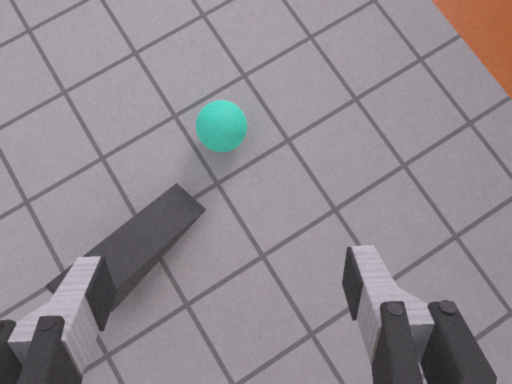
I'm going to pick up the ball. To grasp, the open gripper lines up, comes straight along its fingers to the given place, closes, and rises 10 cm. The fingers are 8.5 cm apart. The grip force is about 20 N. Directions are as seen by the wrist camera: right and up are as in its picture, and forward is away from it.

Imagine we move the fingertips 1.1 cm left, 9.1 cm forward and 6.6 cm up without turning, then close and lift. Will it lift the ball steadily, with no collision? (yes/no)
yes

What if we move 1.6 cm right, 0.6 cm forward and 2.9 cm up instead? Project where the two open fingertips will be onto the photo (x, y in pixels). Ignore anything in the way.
[158, 195] and [381, 186]

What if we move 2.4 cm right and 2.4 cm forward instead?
[189, 262] and [387, 254]

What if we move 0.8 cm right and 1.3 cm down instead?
[134, 311] and [366, 301]

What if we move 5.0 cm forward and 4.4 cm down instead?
[149, 341] and [320, 334]
